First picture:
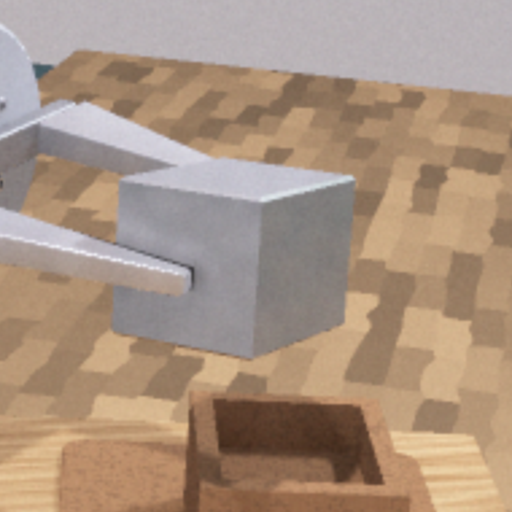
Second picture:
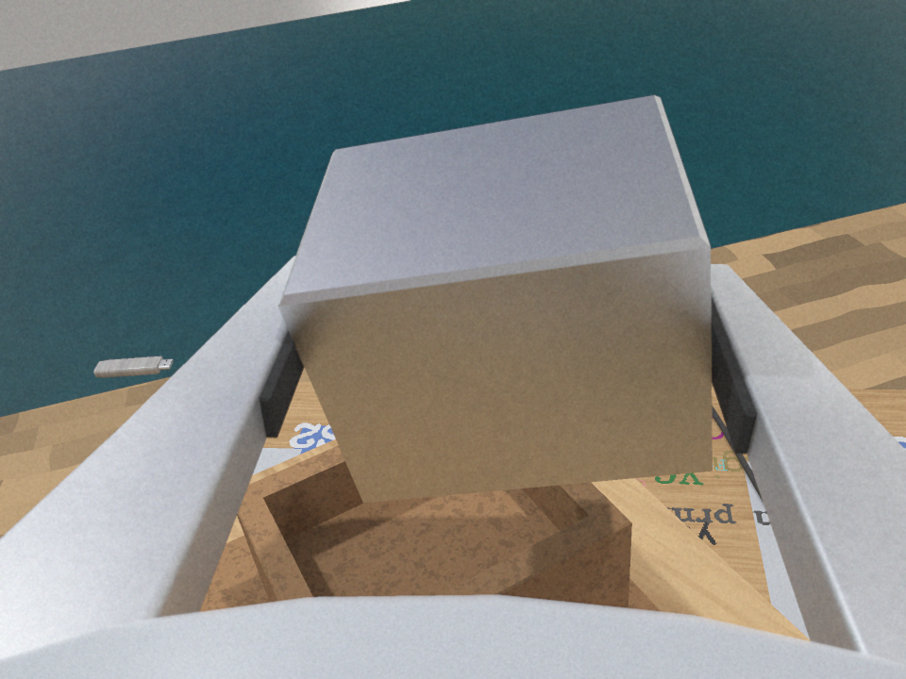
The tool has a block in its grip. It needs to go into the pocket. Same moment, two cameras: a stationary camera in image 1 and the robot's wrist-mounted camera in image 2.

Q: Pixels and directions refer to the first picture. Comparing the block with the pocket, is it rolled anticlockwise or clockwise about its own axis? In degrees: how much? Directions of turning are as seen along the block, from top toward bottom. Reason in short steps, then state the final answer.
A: Across its bottom, its midline runs from [167, 318] to [296, 343]
Matched to the pocket, that would run from [156, 327] to [304, 334]
So it's rolled about 33° clockwise
Answer: clockwise, 33°
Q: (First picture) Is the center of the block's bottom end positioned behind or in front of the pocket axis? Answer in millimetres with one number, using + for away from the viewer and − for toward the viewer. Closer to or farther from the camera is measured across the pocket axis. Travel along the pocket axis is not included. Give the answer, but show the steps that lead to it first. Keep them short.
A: The first picture: bottom at [230, 330], pocket at [294, 440]
The second picture: bottom at [529, 396], pocket at [419, 506]
Let g be the gap along the axis, d the offset away from the first picture's camera, and s the offset to the right in the first picture
s ≈ -19.9 mm
In the first picture it looks 27.5 mm out along the axis: 0.92 g + 0.4 d + 0.01 s = 27.5
In the second picture it looks 21.9 mm across the axis (right is positive): -0.97 d - 0.24 s = 21.9
Solving: g = 37.8 mm, d = -17.7 mm
Answer: -17.7
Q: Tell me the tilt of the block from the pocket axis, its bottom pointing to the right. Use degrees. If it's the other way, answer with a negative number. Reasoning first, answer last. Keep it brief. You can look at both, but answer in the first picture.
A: Bottom at [230, 330]
30 mm back along its center line: [237, 219]
If it were straight, that would be at [238, 223]
The difference has a component of 1.3 px to the left
At about 3.81 px/mm, that's 1.3 / 3.81 = 0.3 mm
Its top leans asin(0.3 / 30) = 1° that way, so its bottom points to the right
Answer: 1
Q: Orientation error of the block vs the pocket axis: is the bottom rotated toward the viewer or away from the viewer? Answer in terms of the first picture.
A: toward
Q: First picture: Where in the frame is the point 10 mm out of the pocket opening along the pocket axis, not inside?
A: [297, 407]
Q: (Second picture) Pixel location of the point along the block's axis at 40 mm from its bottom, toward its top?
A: [488, 195]
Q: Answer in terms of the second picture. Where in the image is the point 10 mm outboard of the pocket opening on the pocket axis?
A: [413, 472]
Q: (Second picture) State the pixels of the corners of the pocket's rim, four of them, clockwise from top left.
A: [262, 497], [479, 401], [588, 515], [339, 648]
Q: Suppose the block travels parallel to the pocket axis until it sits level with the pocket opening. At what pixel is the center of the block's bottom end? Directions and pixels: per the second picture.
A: [537, 541]
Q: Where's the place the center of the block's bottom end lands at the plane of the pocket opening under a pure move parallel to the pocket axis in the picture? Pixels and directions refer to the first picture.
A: [221, 459]
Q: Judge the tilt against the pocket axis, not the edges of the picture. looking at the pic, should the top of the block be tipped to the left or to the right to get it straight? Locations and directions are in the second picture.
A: right
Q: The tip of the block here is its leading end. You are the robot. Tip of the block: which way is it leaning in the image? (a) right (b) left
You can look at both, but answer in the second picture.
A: a
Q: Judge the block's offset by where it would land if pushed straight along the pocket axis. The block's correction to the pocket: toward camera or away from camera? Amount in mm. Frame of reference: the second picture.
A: Away from camera, 13.0 mm.
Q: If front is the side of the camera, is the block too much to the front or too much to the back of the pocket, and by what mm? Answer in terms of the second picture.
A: Too much to the front, 13.0 mm.
